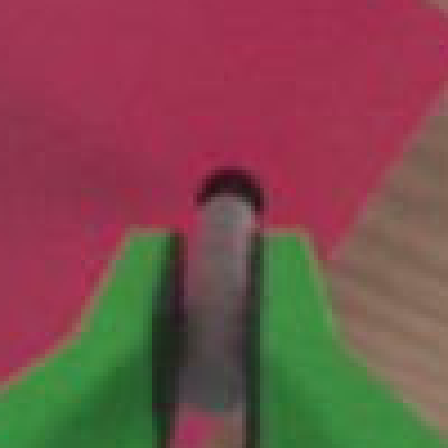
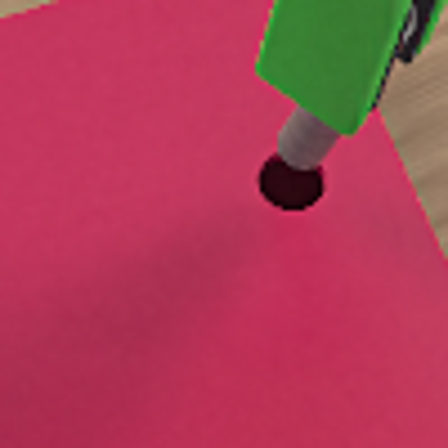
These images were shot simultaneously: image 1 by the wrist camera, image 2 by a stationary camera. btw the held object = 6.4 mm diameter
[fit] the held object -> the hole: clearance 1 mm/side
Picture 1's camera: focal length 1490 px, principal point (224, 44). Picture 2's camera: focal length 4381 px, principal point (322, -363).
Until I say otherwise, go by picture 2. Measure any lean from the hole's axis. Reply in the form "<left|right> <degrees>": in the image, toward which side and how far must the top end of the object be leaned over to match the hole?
left 11
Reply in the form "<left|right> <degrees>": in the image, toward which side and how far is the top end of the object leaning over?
right 11
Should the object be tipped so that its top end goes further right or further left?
left
